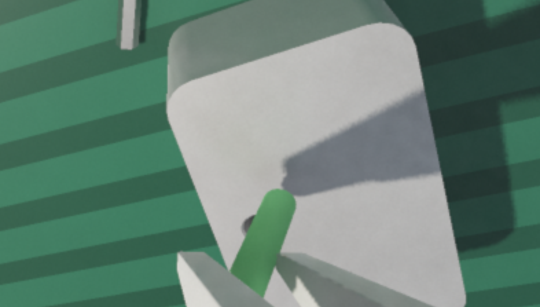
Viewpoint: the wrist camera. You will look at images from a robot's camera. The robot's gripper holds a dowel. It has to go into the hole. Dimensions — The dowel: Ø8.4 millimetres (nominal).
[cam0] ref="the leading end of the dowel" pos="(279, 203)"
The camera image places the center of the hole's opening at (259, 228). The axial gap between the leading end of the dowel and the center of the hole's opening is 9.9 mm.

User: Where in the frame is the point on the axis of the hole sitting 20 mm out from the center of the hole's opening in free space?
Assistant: (267, 275)
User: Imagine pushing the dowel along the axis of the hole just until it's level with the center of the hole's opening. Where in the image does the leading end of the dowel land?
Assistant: (274, 182)
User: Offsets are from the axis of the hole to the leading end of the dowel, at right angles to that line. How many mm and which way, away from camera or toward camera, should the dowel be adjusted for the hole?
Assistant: 14.7 mm away from the camera.
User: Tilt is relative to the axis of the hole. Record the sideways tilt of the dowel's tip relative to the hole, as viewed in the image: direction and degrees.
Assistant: Right, 15°
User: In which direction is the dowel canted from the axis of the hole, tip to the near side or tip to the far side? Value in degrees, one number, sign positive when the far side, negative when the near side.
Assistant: 13
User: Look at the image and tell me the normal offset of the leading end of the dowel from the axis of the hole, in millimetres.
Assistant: 16.0
